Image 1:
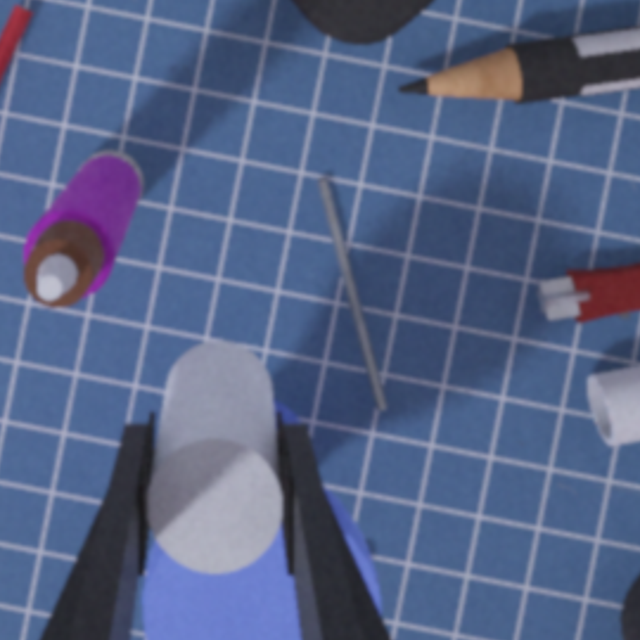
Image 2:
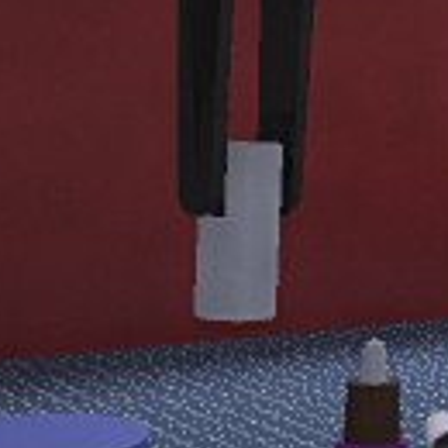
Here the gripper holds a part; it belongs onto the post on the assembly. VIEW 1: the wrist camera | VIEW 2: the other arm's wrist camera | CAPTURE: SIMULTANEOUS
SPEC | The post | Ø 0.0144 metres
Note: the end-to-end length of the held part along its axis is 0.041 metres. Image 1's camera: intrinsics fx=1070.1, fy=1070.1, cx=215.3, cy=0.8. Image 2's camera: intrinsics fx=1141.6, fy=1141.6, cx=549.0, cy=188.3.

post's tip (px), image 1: [49, 287]
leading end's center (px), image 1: [219, 393]
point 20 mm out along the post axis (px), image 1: [30, 321]
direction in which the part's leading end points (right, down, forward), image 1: [0.02, -0.01, 1.00]
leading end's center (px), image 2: [235, 315]
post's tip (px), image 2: [375, 341]
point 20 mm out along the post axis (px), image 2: [378, 261]
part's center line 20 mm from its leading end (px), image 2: [238, 230]
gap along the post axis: 0.7 cm
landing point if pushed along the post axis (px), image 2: [234, 347]
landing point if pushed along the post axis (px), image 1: [219, 377]
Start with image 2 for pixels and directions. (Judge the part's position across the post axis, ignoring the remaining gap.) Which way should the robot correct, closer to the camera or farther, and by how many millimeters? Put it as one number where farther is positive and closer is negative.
+9 mm
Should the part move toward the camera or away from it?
away
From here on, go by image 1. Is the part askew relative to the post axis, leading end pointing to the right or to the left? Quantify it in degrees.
1 deg right
